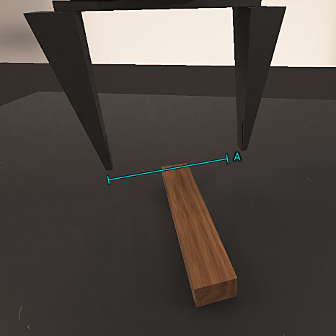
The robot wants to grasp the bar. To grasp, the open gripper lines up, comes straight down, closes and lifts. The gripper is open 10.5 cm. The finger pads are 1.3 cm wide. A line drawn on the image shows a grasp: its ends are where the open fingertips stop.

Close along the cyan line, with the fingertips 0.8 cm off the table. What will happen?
It's held firmly, and lifts cleanly.
